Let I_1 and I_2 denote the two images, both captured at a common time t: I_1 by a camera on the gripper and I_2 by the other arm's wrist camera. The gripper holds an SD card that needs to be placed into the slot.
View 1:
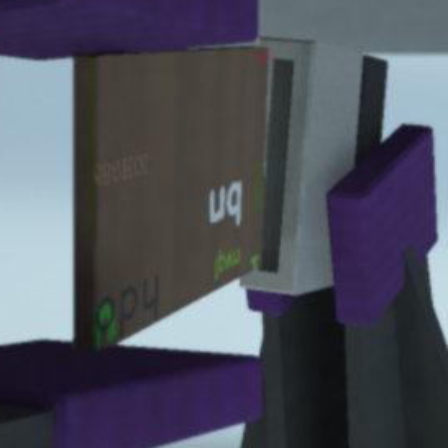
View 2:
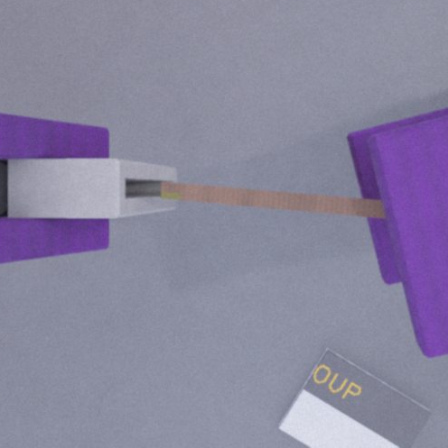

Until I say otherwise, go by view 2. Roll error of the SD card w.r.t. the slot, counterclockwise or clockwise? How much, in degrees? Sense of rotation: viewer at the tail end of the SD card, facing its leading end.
1 degree clockwise
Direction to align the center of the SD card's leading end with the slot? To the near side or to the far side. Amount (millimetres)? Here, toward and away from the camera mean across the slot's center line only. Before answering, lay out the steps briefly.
View 2: leading end at (192, 191), slot at (153, 188)
View 1: leading end at (256, 158), slot at (275, 165)
Let g be the gap along the axis, d the offset away from view 2's camera, and s the offset downward in view 2
s ≈ 0.5 mm
In view 2 it looks 5.6 mm out along the axis: 0.96 g + 0.28 d = 5.6
In view 1 it looks -0.8 mm across the axis (down is positive): -1.0 d + 0.09 s = -0.8
Solving: g = 5.6 mm, d = 0.8 mm
Final answer: 0.8 mm to the near side
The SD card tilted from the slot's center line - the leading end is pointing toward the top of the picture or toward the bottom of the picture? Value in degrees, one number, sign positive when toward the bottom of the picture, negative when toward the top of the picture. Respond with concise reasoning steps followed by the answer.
Leading end at (192, 191)
20 mm back along its center line: (327, 203)
If it were straight, that would be at (329, 191)
The difference has a component of 11.5 px toward the bottom of the picture
At about 7.02 px/mm, that's 11.5 / 7.02 = 1.6 mm
Its tail end leans asin(1.6 / 20) = 5° that way, so its leading end points toward the top of the picture
Final answer: -5
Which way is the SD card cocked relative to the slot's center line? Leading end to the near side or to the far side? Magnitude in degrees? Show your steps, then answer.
If it were straight, the SD card would be seen about 78° from end-on
It's seen about 70° from end-on
Its tail end leans 78 - 70 = 8° to the near side, so its leading end points to the far side
Final answer: 8 degrees to the far side
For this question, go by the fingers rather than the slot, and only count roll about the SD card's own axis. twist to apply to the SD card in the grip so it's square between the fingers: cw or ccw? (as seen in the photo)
ccw
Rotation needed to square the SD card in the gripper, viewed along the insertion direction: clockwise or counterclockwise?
Counterclockwise
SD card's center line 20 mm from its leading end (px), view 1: (162, 185)
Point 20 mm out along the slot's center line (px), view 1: (176, 165)
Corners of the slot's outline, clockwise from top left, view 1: (273, 57), (294, 59), (278, 273), (257, 270)
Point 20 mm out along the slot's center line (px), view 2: (290, 188)
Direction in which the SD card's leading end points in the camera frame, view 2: [-0.98, -0.08, 0.20]
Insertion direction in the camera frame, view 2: [-1.00, 0.00, 0.07]
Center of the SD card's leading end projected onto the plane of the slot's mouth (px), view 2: (154, 191)
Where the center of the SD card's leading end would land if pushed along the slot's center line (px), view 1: (280, 158)
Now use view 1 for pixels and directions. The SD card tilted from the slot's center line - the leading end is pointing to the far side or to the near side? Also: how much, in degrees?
4 degrees to the far side
